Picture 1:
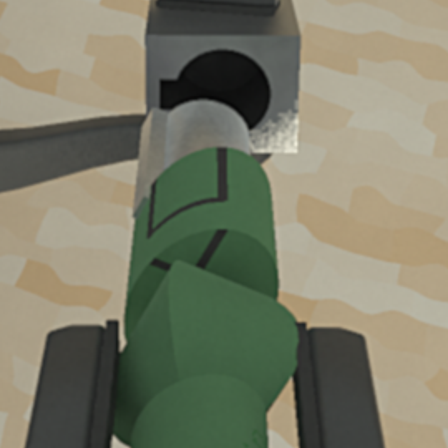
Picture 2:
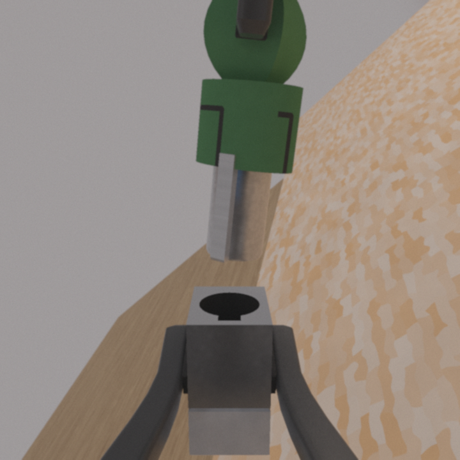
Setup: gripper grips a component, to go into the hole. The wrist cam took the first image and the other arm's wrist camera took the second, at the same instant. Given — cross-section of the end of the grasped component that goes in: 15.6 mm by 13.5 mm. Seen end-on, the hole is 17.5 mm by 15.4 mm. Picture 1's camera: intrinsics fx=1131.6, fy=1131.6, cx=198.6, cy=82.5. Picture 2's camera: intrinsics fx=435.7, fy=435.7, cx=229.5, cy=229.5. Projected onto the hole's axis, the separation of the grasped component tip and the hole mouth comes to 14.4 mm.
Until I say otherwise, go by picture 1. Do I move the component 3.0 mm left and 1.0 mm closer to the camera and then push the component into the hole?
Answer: Not yet. That move goes the wrong way. Tilt the component's tail end 6° closer to the camera, pivoting on its leading end. Turn it 26° counterclockwise, as seen from its tail end. Shift the component 3.0 mm right and 1.0 mm closer to the camera. Then push it straight in.
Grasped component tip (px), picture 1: (203, 139)
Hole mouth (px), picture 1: (222, 95)
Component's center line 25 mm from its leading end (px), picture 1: (201, 239)
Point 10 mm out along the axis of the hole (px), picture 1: (223, 120)
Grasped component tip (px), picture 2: (233, 252)
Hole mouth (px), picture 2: (229, 303)
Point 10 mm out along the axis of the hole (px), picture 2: (229, 266)
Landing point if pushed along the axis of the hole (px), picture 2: (233, 308)
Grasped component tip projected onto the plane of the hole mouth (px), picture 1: (202, 101)
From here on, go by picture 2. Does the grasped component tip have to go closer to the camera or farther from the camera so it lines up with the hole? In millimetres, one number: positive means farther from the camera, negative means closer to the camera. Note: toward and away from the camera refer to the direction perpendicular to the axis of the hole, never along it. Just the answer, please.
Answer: 3.0
